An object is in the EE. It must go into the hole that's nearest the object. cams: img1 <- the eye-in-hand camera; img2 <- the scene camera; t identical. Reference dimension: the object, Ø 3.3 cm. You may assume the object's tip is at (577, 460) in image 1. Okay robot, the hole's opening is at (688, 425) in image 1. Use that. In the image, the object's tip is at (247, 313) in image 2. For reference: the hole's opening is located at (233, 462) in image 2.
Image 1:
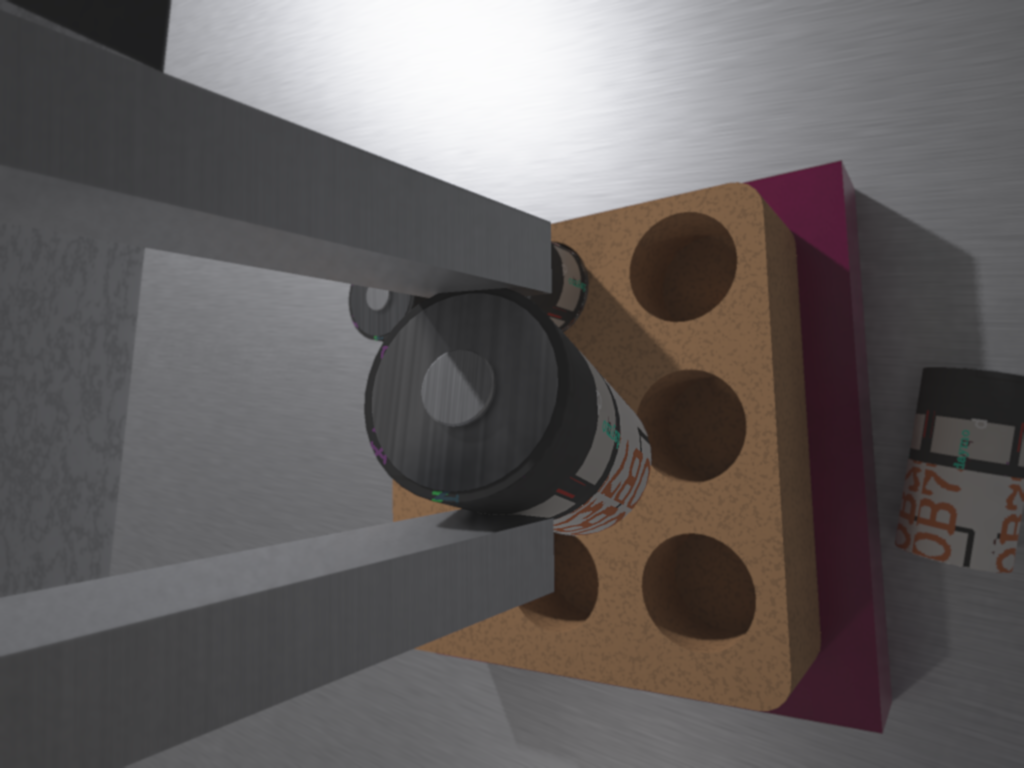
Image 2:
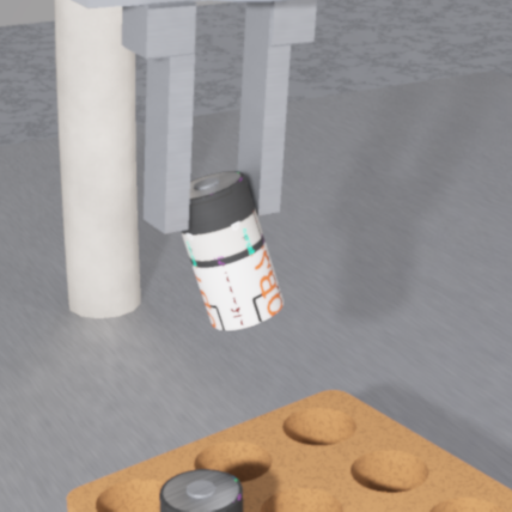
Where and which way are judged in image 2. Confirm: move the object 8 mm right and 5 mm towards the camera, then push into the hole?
Not yet. That move goes the wrong way. Tilt the object's back end 16 deg right and 4 deg towards the camera, pivoting on its tip. Move the object 8 mm left and 5 mm towards the camera. Then push it straight in.
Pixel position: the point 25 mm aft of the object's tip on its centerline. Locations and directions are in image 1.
(541, 438)
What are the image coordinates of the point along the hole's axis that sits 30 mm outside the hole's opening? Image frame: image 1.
(651, 423)
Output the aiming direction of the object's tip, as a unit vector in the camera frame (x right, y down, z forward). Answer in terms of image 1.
[0.36, 0.27, 0.89]
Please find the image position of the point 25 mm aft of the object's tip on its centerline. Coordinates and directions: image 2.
(231, 261)
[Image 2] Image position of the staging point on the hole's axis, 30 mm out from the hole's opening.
(231, 404)
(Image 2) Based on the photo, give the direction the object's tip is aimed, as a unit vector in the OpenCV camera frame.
[0.26, 0.91, 0.32]
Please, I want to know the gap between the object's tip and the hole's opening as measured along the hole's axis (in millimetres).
73 mm
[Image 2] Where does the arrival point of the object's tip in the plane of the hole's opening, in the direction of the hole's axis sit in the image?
(250, 456)
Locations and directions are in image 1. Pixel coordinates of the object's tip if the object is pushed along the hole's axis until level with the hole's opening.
(687, 455)
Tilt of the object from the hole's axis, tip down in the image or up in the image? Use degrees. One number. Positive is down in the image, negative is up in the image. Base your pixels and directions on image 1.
11
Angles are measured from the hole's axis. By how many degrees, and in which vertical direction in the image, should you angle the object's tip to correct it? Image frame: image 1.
11° up
